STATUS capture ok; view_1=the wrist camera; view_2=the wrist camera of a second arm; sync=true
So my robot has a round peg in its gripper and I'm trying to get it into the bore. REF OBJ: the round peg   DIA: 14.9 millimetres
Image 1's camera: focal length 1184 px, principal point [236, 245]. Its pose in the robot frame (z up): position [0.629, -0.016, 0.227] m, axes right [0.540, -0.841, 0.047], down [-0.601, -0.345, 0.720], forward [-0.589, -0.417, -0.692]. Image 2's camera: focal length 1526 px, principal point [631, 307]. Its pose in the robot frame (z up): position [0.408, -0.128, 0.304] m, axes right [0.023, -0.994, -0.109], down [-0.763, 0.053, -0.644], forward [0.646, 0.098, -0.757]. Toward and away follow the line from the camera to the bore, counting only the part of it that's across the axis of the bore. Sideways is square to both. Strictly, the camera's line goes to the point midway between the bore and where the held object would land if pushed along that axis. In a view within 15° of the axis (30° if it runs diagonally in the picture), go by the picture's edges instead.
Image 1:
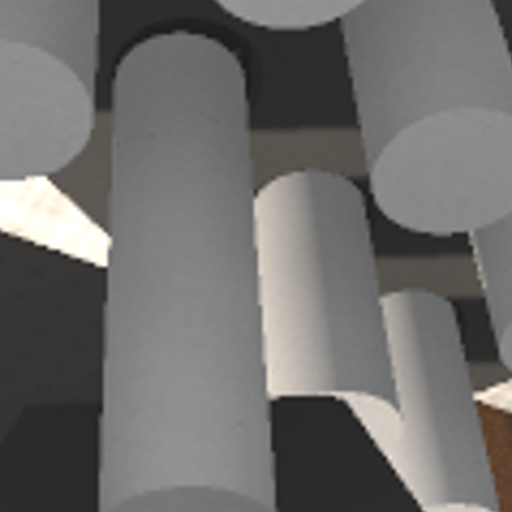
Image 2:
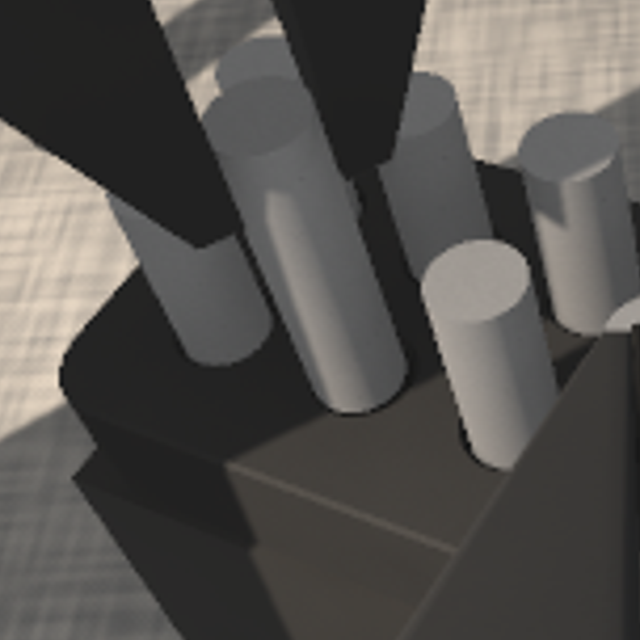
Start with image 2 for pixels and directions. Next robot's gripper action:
Shift the round peg 0.8 mm to the right. Then push it straight in.
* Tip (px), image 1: [180, 85]
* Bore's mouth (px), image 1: [187, 81]
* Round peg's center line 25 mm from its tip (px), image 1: [183, 246]
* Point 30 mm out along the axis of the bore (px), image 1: [192, 272]
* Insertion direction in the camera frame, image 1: [-0.05, -0.72, 0.69]
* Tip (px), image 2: [359, 373]
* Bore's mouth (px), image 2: [364, 372]
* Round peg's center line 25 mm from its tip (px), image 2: [319, 273]
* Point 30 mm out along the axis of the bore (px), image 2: [314, 244]
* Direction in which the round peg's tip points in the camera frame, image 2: [0.10, 0.62, 0.78]
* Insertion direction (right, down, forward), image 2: [0.11, 0.64, 0.76]
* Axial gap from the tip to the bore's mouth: 0.4 mm
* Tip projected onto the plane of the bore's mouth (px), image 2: [360, 375]
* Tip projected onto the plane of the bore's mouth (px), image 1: [180, 82]
